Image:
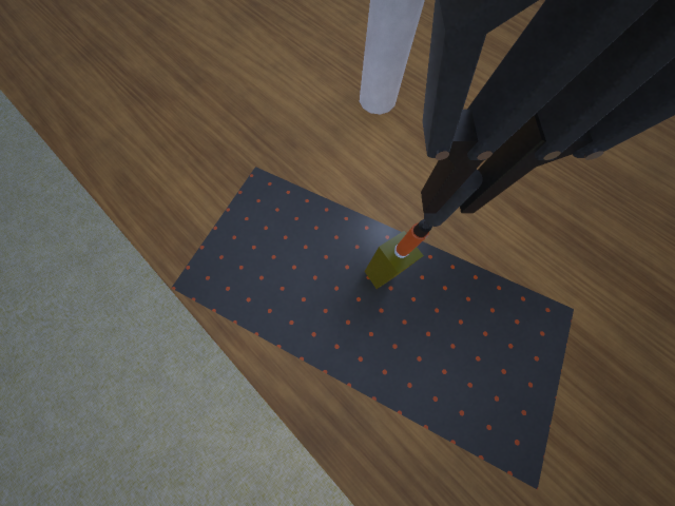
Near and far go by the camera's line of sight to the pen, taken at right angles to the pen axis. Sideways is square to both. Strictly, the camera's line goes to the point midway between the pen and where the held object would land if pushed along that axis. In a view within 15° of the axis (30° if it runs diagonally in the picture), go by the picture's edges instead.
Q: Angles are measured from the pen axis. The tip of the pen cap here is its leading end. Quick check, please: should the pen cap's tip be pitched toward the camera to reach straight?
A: Yes
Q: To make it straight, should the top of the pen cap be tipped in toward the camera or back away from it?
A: It should be tipped 2 degrees back away from the camera.
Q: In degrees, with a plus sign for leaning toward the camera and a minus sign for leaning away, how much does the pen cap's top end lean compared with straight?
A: +2°
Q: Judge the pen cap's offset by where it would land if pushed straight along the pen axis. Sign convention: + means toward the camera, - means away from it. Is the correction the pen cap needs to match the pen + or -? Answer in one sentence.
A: The correction is +.
